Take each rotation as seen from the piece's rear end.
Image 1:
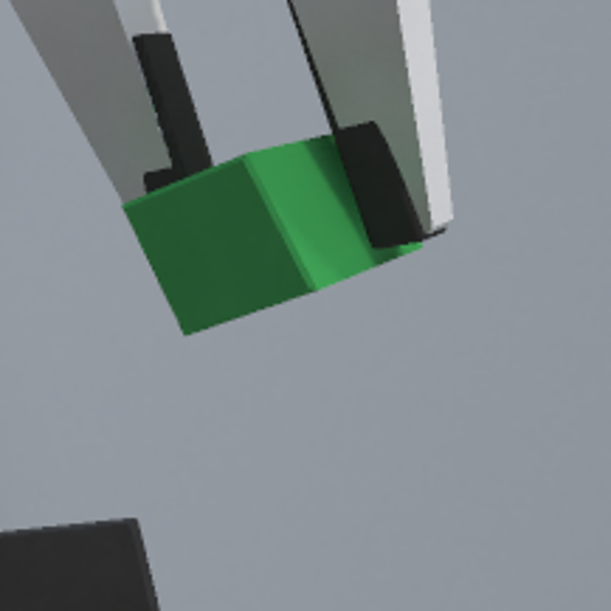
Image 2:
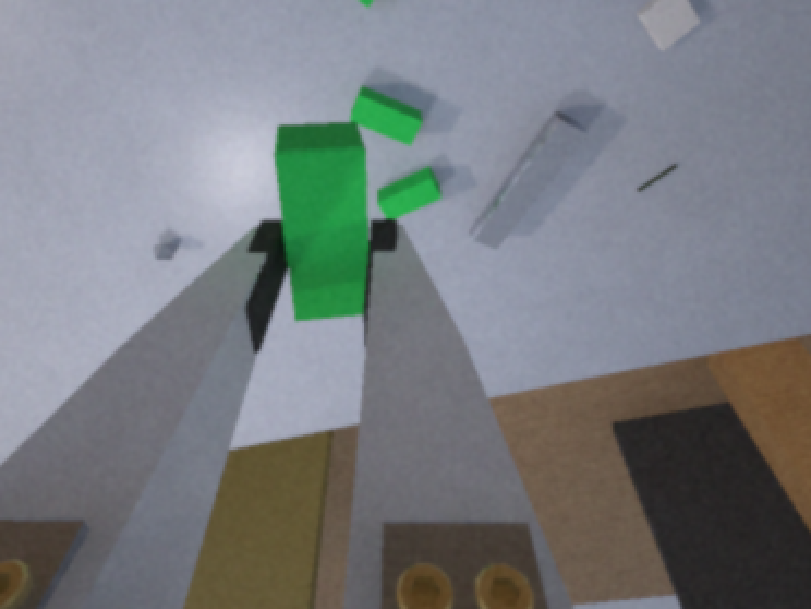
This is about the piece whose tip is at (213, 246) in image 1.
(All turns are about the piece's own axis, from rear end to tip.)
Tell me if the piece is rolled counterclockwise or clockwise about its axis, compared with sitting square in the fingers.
Clockwise
